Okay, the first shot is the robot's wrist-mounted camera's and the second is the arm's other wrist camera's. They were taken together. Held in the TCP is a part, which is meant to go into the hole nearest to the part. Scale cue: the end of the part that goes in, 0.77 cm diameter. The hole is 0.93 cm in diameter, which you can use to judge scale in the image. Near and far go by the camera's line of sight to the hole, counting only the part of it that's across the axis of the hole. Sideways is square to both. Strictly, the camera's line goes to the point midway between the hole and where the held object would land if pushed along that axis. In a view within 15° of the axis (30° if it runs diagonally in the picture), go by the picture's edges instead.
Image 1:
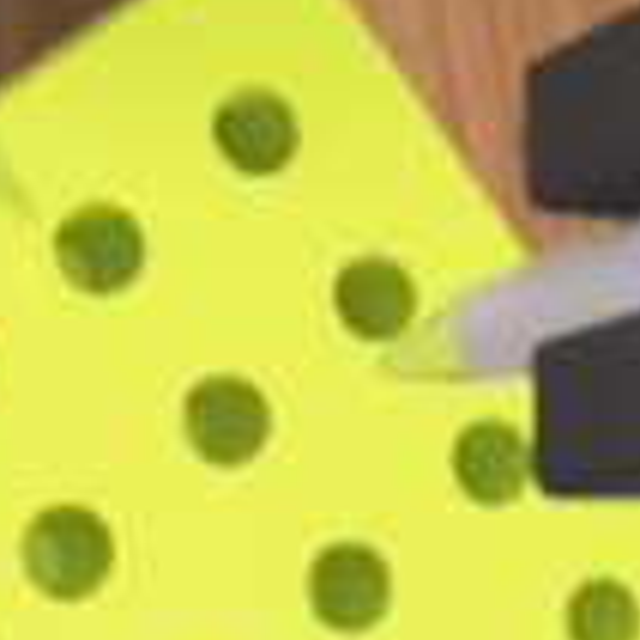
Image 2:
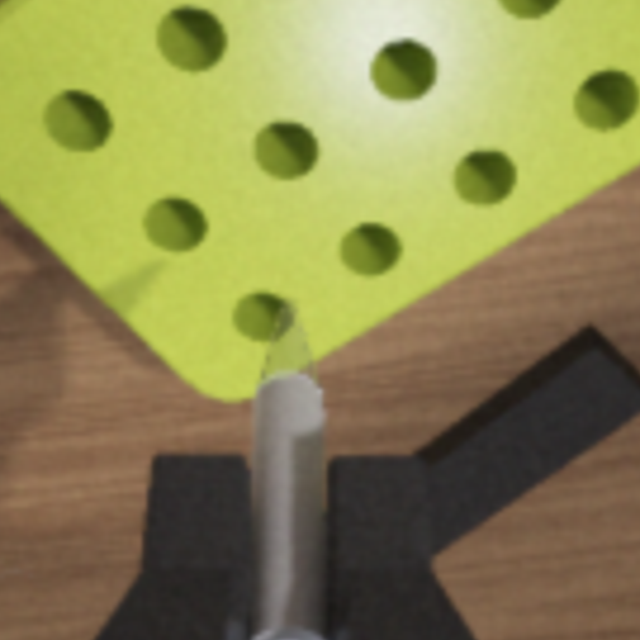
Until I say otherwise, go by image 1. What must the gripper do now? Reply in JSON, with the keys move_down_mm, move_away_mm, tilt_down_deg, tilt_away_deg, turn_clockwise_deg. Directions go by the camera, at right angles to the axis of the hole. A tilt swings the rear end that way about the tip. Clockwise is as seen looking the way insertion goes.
{"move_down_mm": -0.4, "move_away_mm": 0.5, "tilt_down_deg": 0, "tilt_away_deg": 0, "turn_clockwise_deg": 0}
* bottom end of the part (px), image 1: [382, 369]
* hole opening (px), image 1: [226, 419]
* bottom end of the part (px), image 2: [289, 301]
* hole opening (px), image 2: [286, 150]
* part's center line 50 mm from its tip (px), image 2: [288, 590]
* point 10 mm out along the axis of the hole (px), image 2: [285, 188]
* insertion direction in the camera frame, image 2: [-0.06, -0.70, 0.72]
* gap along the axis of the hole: 36 mm
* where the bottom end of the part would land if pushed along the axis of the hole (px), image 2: [290, 152]
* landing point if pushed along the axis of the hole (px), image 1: [223, 425]
